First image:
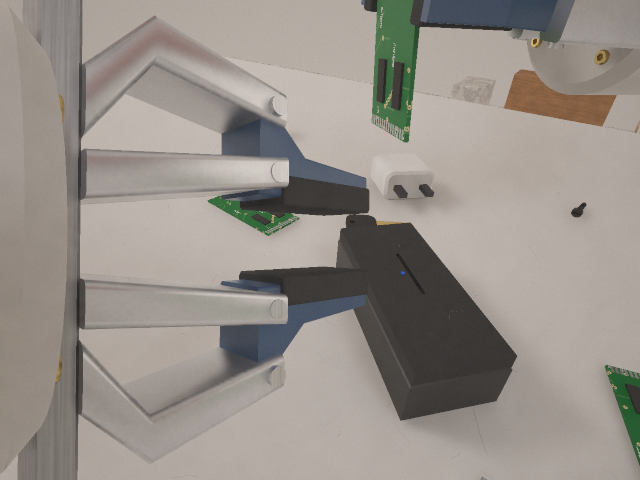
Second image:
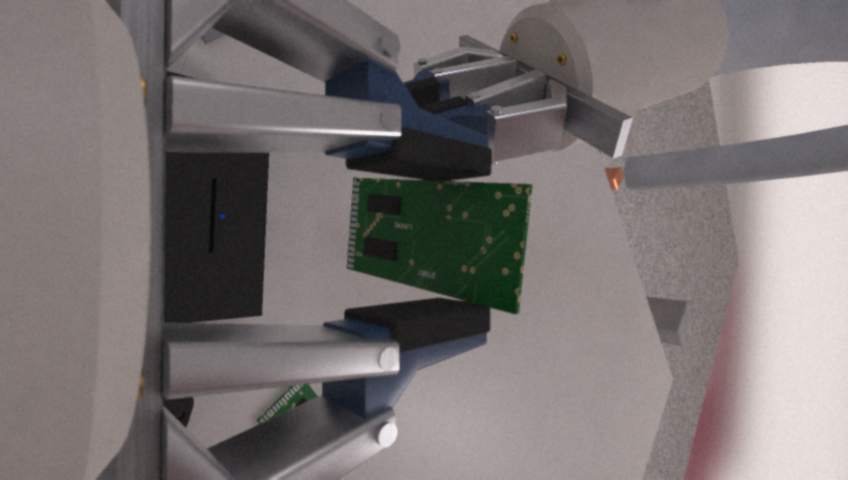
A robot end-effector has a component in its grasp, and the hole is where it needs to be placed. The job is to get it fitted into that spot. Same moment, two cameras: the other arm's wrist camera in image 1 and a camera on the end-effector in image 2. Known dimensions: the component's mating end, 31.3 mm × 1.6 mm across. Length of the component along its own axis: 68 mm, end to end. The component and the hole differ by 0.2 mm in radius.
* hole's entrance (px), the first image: (409, 272)
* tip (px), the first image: (388, 131)
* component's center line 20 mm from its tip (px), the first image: (392, 75)
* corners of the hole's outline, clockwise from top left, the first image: (395, 253), (399, 253), (425, 293), (422, 294)
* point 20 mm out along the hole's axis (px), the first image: (417, 239)
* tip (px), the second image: (351, 223)
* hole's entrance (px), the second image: (212, 215)
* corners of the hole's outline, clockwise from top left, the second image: (211, 178), (216, 178), (213, 253), (208, 253)
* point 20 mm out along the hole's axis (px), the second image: (230, 215)
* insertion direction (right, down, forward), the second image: [-0.71, -0.03, 0.71]
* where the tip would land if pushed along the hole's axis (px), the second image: (263, 223)
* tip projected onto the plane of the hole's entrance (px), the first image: (366, 274)

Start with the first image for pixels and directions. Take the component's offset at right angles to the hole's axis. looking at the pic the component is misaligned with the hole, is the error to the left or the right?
to the left

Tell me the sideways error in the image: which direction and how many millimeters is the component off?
Left, 20 mm

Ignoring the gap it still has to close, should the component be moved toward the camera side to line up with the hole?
No

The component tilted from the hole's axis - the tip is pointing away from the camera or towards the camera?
towards

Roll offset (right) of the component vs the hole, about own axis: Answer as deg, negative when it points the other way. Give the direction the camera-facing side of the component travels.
1

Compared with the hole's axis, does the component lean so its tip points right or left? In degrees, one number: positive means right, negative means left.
5
